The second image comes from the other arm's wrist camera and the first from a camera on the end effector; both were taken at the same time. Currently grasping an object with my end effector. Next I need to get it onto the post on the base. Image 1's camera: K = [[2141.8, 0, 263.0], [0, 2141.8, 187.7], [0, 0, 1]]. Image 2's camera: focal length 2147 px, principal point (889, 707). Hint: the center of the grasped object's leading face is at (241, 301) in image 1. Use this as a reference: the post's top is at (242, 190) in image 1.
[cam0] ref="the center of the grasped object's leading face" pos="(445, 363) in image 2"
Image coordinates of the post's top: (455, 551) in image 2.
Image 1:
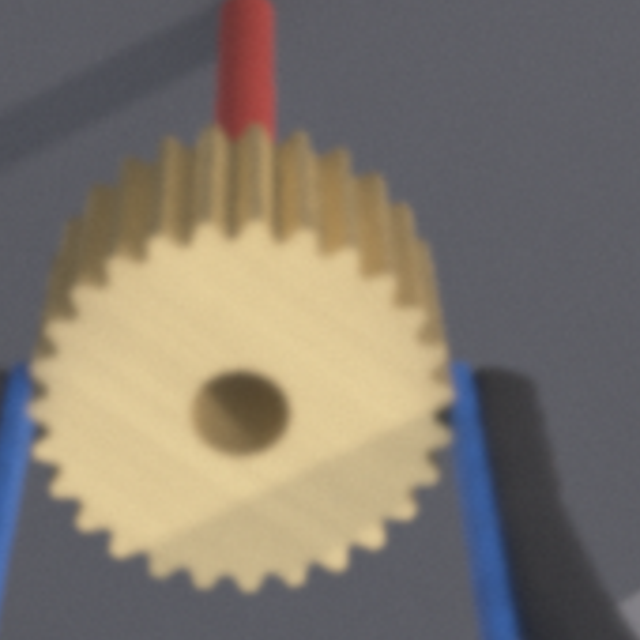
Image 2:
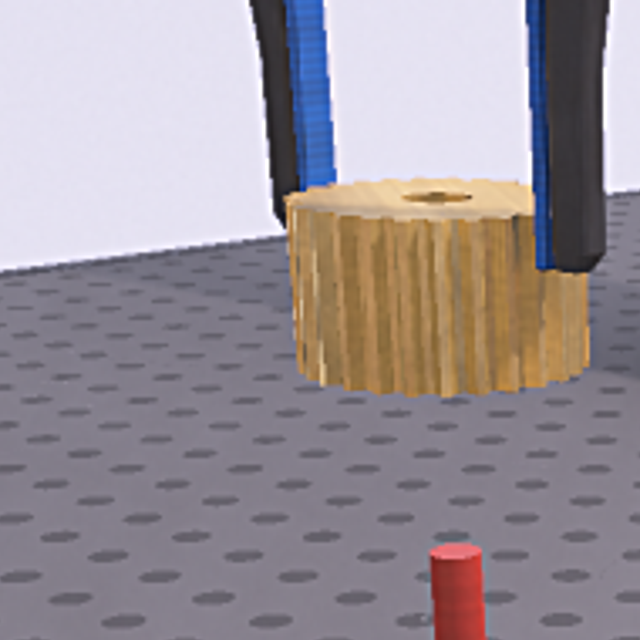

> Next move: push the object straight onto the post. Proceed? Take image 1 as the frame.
Yes. It's lined up and straight, so slide it straight on.
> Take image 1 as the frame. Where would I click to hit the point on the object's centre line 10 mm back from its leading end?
(241, 364)
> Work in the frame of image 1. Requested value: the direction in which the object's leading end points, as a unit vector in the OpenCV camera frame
[0.00, -0.42, 0.91]
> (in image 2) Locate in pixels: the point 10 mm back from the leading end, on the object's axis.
(440, 267)
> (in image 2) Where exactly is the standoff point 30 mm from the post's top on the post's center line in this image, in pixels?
(439, 271)
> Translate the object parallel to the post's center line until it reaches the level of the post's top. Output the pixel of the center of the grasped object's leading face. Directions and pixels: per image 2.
(456, 551)
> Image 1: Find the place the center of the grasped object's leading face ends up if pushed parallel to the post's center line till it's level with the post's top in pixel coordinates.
(244, 190)
